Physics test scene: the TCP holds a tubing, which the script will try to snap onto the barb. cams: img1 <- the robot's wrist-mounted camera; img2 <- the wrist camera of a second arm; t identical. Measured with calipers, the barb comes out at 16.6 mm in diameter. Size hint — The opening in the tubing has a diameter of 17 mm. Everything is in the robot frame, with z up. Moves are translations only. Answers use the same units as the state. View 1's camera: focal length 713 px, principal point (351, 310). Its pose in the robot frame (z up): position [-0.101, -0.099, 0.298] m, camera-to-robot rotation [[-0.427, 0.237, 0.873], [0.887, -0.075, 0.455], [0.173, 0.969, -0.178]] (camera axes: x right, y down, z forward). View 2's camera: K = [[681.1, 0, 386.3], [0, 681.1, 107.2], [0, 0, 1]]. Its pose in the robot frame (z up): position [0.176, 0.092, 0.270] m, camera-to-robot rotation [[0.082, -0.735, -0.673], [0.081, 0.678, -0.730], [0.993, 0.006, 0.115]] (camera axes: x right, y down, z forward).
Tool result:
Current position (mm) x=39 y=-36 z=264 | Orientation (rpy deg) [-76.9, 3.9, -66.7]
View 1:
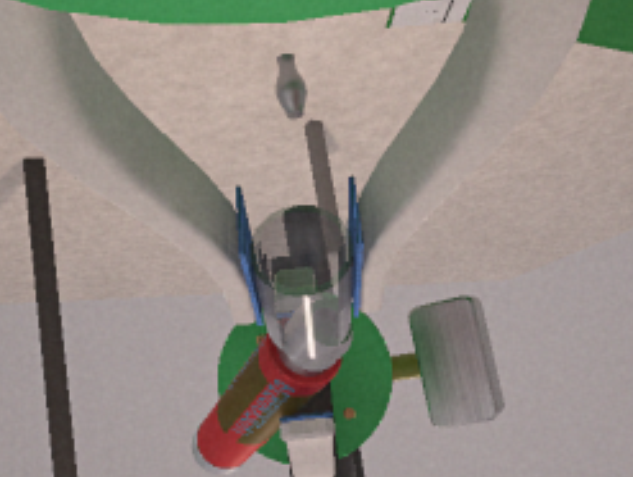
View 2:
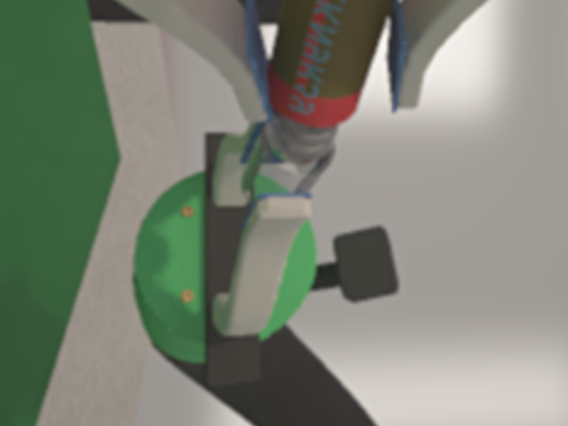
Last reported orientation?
[-76.9, 3.9, -66.7]

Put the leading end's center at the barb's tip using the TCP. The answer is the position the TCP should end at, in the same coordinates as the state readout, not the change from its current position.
x=47 y=-27 z=264
